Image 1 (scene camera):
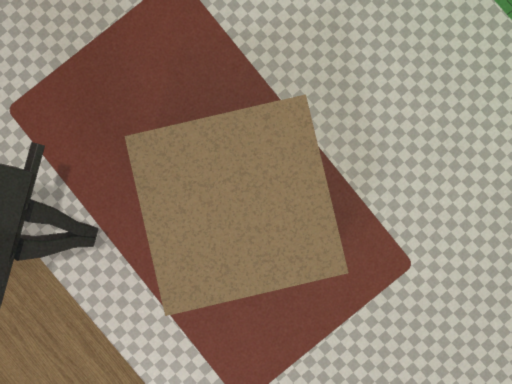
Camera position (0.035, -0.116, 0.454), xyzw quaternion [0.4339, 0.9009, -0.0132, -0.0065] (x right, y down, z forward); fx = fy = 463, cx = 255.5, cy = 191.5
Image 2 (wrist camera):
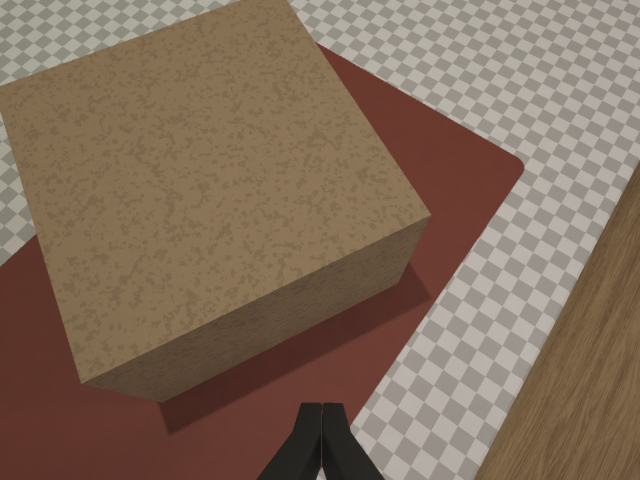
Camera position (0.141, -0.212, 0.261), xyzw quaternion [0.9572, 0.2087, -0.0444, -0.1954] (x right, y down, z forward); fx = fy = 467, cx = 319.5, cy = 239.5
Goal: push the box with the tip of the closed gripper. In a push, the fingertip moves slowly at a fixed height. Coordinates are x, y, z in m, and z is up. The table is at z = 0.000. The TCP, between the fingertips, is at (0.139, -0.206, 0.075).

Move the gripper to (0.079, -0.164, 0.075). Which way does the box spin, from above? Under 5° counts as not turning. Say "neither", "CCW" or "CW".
neither

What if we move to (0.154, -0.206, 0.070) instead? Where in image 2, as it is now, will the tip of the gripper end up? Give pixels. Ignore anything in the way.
(360, 439)

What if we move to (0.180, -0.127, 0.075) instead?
(489, 281)
